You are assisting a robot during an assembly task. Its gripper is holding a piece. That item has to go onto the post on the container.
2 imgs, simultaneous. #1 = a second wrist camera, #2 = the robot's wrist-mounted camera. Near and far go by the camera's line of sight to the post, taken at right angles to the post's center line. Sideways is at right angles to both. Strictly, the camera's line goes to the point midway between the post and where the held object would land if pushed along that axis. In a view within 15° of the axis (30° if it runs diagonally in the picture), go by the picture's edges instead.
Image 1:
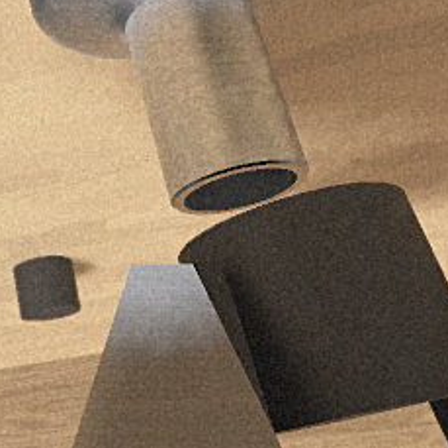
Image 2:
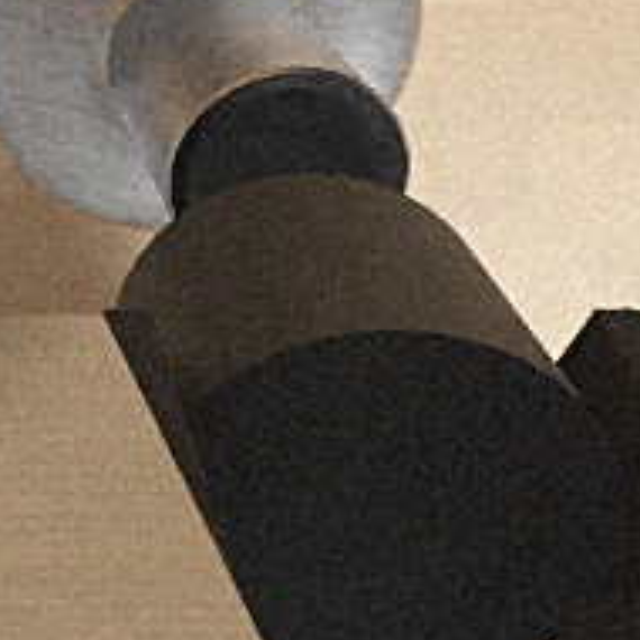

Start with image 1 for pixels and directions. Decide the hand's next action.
Swing the piece's rear end 3 deg left, pivoting on its leading end. Move the piece 2.7 mm left and 5.4 mm farther from the camera. Then slide it straight on.
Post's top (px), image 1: (239, 191)
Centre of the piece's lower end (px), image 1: (285, 226)
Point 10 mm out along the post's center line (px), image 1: (272, 299)
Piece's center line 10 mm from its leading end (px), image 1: (335, 351)
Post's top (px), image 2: (286, 178)
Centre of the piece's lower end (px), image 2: (295, 332)
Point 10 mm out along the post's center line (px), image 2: (350, 269)
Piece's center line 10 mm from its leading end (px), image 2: (347, 453)
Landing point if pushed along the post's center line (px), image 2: (265, 279)
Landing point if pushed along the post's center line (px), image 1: (264, 164)
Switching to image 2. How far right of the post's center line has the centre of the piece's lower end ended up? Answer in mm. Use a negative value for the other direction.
-3.6
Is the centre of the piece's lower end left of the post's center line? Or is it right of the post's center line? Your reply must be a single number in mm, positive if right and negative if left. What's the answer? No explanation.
-3.6
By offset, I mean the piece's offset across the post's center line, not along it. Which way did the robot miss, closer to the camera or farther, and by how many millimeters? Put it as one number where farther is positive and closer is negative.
+4.8 mm
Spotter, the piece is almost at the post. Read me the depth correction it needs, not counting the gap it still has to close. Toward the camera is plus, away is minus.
+4.8 mm
